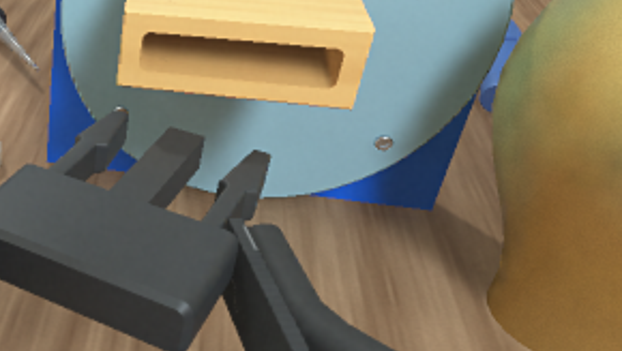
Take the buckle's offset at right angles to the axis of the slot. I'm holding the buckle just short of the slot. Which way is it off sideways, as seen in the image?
Left.

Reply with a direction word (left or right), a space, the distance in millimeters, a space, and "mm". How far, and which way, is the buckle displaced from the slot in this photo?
left 9.1 mm

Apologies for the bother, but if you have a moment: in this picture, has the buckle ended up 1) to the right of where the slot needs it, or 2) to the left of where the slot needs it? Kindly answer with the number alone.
2

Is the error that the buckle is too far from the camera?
Yes

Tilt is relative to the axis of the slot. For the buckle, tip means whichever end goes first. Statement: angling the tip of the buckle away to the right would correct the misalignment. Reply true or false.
false
